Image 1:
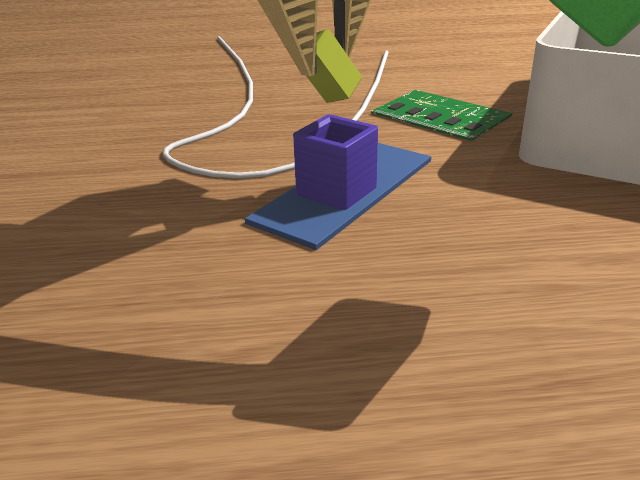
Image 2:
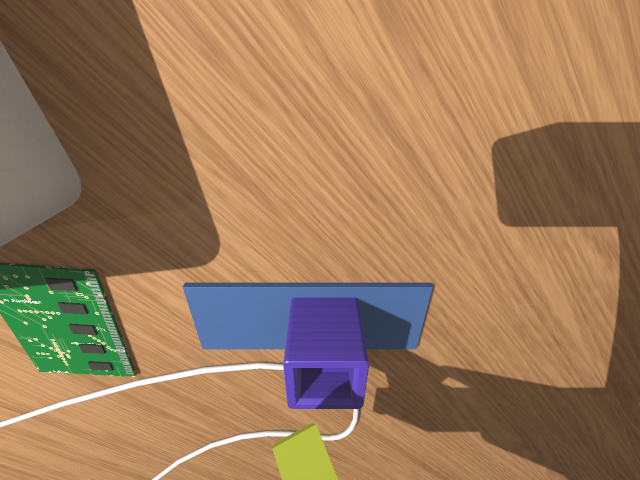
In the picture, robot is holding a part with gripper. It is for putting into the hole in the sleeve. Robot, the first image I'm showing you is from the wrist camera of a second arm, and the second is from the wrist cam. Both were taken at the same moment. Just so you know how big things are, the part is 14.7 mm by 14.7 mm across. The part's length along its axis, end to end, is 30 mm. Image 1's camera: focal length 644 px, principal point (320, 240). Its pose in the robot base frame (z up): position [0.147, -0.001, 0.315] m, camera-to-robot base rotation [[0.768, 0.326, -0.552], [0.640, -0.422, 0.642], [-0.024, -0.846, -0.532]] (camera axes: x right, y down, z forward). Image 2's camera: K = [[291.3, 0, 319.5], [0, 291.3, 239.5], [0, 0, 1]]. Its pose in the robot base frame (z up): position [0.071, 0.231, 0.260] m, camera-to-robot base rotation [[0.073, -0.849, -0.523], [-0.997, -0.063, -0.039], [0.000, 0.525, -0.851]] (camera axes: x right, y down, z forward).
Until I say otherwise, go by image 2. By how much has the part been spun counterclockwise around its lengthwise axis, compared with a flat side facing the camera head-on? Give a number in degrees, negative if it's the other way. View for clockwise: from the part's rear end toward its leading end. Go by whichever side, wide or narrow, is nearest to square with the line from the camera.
-2

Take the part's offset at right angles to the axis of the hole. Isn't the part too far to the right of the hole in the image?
No

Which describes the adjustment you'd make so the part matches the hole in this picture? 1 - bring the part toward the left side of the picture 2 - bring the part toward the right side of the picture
2

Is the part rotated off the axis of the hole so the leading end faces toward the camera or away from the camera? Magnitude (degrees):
Toward, 23°

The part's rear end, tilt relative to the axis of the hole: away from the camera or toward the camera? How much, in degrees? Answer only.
Away, 23°

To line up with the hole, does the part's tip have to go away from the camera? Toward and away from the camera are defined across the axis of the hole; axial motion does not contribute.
No

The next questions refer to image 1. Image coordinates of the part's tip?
(345, 91)

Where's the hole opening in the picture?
(335, 129)

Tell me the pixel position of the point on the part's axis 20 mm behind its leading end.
(321, 58)

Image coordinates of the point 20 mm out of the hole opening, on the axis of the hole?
(335, 88)

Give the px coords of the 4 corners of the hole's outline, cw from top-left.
(305, 132), (330, 118), (365, 127), (341, 141)

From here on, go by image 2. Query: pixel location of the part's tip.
(293, 434)

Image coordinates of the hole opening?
(325, 387)

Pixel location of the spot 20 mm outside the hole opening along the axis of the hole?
(326, 448)

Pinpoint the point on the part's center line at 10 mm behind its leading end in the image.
(305, 468)

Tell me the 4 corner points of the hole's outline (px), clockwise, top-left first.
(297, 370), (354, 370), (351, 402), (299, 402)

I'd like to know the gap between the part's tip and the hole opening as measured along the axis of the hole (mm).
15.1 mm

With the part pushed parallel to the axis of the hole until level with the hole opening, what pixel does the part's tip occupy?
(296, 390)

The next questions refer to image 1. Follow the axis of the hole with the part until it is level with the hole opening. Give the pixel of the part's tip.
(345, 121)
